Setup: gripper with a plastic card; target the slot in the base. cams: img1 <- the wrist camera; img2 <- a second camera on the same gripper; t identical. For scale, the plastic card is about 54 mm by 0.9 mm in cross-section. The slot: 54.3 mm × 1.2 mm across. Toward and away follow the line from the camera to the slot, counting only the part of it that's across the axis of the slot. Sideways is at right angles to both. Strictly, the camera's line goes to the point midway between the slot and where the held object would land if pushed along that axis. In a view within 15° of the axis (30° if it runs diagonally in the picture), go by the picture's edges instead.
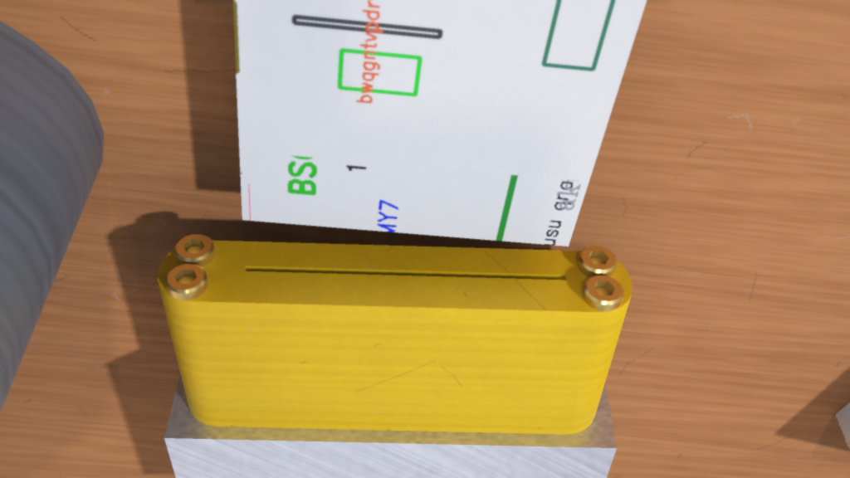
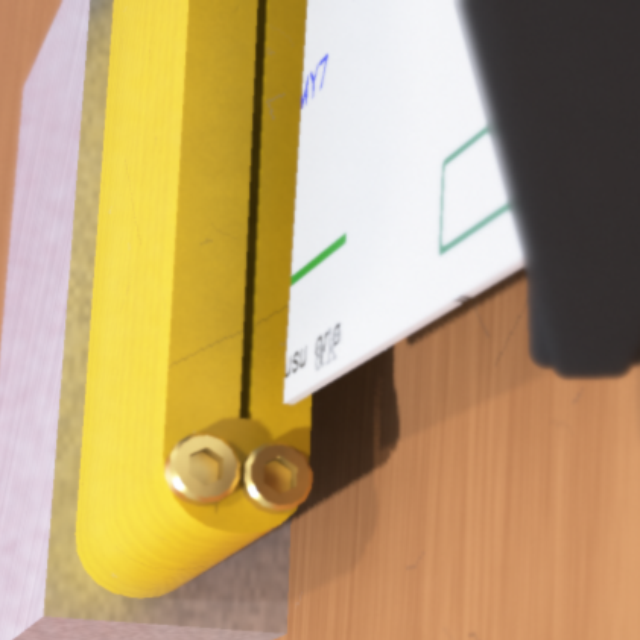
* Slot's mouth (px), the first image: [406, 272]
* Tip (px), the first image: [407, 232]
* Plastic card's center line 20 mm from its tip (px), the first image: [420, 136]
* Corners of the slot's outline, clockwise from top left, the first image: [252, 266], [559, 274], [559, 279], [251, 271]
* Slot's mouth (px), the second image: [256, 157]
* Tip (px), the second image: [303, 131]
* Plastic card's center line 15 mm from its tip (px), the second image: [361, 72]
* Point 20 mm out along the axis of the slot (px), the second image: [328, 68]
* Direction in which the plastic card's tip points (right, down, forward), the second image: [-0.46, 0.18, 0.87]
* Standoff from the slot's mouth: 7 mm
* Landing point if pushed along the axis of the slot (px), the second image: [278, 162]
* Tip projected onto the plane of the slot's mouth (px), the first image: [406, 263]
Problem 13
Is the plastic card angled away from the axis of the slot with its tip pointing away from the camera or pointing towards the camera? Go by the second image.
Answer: Away
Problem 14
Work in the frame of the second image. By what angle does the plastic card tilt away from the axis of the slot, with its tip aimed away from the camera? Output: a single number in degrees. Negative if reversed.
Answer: 4
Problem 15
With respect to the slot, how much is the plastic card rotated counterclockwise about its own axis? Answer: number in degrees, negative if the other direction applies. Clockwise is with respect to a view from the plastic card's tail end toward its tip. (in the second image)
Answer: 0
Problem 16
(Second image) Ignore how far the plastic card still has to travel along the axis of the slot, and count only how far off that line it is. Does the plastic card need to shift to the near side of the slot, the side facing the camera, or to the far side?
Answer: near
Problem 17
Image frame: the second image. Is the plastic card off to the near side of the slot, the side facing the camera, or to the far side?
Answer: far
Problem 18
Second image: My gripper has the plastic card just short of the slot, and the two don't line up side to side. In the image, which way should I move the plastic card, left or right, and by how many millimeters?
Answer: Left, 2 mm
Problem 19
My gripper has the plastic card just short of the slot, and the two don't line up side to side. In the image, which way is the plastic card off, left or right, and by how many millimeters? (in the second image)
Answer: Right, 2 mm
